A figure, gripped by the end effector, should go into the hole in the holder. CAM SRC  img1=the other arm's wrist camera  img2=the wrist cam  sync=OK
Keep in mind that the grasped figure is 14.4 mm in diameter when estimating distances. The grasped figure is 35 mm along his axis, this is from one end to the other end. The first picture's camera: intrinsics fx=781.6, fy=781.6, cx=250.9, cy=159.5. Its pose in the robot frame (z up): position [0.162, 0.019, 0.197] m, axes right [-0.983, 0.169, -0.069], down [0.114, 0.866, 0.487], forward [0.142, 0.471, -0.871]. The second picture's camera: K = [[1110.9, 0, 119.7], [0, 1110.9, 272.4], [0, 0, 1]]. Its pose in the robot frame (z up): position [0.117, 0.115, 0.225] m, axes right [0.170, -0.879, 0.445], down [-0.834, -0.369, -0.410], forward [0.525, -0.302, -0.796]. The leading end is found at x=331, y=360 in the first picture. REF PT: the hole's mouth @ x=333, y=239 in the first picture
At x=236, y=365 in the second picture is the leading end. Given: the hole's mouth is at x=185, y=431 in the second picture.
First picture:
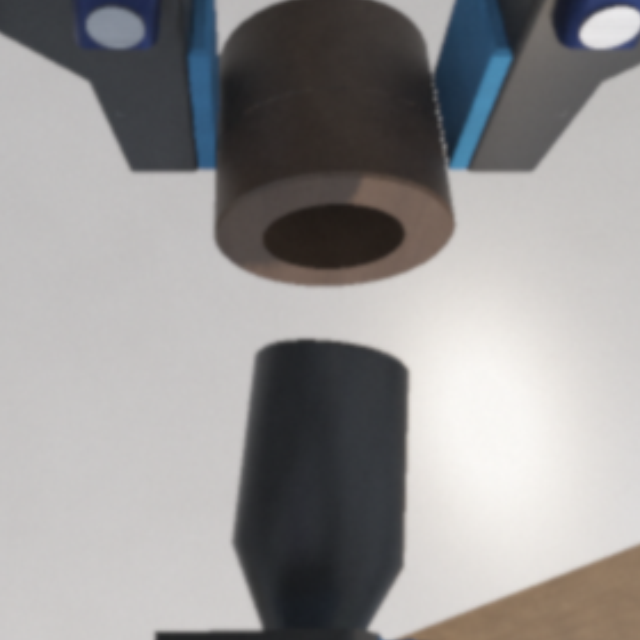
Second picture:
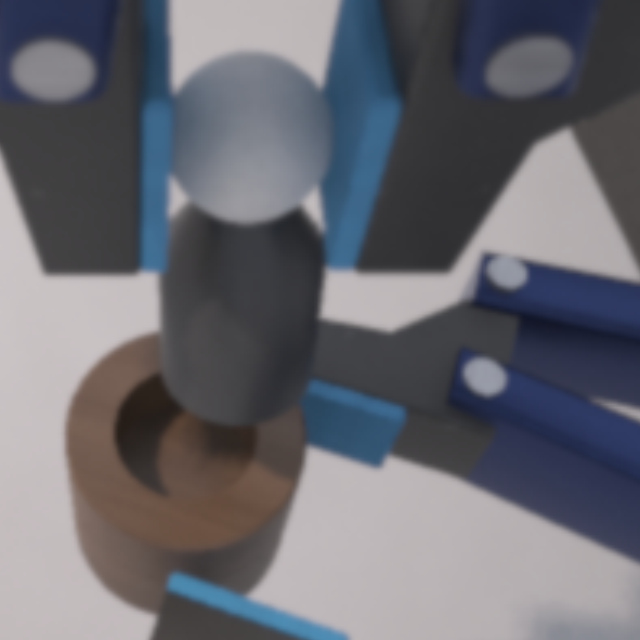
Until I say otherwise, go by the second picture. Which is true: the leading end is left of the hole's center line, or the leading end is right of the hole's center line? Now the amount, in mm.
Right, 4 mm
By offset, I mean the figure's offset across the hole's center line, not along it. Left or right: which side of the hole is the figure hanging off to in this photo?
right
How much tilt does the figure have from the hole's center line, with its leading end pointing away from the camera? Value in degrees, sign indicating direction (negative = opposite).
-8
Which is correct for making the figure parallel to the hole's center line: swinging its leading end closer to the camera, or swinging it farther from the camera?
Farther
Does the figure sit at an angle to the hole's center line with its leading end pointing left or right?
Right
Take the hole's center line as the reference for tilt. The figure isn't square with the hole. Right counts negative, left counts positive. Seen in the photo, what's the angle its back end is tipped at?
3°
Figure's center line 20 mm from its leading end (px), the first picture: x=312, y=606
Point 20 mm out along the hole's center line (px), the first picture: x=345, y=429
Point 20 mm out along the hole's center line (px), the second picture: x=193, y=337
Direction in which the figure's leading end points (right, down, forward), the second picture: [0.05, 0.67, 0.74]
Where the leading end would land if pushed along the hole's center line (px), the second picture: x=226, y=432
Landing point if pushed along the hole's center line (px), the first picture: x=323, y=220
